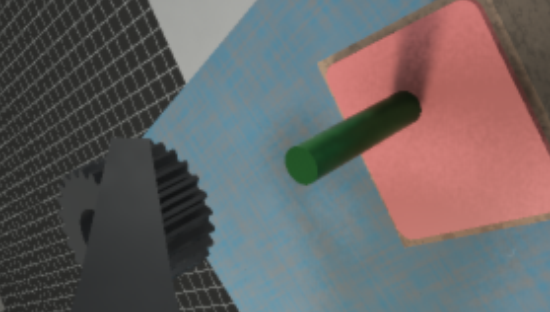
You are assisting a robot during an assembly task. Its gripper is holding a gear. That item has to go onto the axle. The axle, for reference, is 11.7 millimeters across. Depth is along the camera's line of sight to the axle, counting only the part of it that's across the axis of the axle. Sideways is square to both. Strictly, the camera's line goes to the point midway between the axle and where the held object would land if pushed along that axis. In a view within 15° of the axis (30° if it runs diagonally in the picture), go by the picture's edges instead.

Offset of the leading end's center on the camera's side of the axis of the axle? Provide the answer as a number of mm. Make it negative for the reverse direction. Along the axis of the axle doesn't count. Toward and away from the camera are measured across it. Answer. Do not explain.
-3

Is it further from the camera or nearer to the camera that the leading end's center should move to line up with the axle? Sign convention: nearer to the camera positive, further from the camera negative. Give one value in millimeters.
3

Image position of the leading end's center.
[166, 203]

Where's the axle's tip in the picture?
[300, 165]

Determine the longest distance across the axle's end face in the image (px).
42 px

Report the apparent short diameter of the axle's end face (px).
29 px

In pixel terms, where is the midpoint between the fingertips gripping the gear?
[127, 217]

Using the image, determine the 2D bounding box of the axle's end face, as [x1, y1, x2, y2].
[284, 146, 317, 185]

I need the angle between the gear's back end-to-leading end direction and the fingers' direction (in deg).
50.2°

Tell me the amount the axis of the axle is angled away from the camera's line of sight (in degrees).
45.4°

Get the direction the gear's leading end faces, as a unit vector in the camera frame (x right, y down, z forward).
[0.71, -0.32, 0.63]

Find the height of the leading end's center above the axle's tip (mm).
44 mm

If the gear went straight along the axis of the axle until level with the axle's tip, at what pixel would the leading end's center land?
[281, 144]

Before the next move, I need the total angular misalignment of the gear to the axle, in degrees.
0.0°
